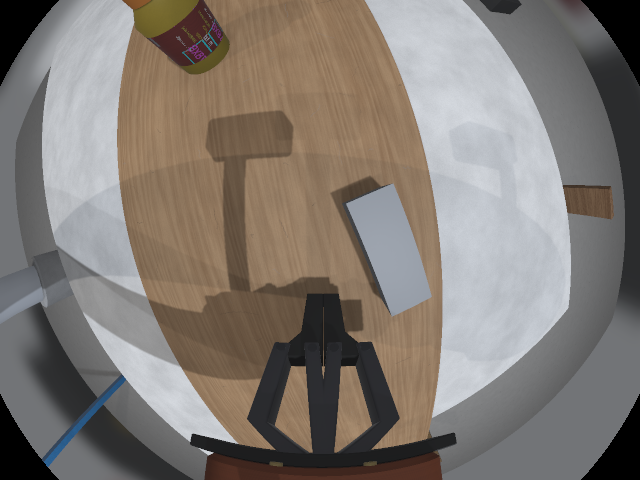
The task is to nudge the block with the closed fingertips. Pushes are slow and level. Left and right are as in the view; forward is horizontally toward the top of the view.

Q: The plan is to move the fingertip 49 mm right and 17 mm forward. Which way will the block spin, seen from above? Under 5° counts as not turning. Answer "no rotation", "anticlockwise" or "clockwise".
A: anticlockwise

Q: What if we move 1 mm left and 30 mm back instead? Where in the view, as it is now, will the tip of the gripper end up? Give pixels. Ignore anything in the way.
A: (320, 340)

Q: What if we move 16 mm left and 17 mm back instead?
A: (297, 324)
